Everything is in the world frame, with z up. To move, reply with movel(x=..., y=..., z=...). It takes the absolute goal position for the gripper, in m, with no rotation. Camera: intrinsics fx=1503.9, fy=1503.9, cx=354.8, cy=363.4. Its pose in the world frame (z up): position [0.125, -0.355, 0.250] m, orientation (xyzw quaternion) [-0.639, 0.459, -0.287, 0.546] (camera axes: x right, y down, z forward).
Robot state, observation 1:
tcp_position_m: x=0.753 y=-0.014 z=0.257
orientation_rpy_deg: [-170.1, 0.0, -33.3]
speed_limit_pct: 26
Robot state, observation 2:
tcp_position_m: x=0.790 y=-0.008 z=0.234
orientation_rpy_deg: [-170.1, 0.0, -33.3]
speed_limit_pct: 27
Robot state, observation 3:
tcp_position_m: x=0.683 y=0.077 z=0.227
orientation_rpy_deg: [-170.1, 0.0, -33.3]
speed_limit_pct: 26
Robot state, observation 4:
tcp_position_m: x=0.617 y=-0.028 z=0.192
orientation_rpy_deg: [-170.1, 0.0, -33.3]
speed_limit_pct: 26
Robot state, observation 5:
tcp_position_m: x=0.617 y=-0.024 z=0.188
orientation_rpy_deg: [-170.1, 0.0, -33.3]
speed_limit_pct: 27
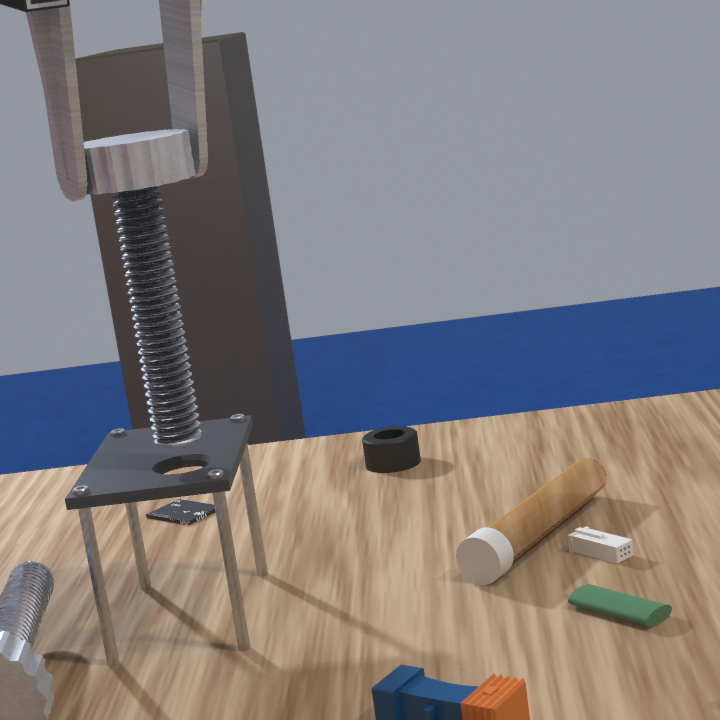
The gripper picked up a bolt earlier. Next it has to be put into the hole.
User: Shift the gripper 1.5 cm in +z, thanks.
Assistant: movel(x=0.617, y=-0.024, z=0.203)
